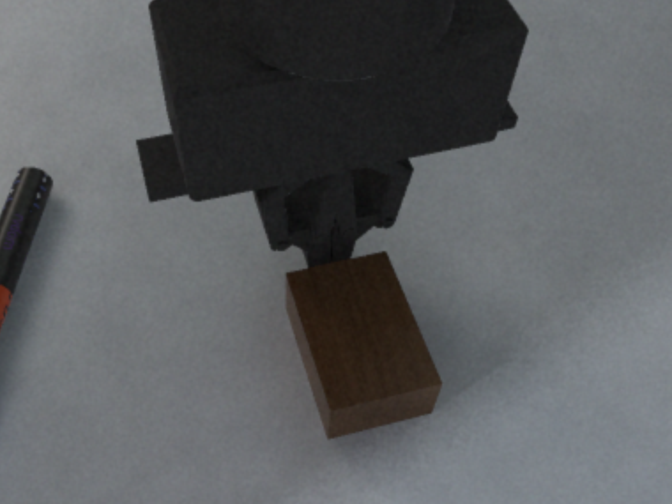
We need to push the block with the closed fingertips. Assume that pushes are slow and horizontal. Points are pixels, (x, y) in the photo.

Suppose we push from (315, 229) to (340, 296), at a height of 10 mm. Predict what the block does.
It slides along with almost no turn.
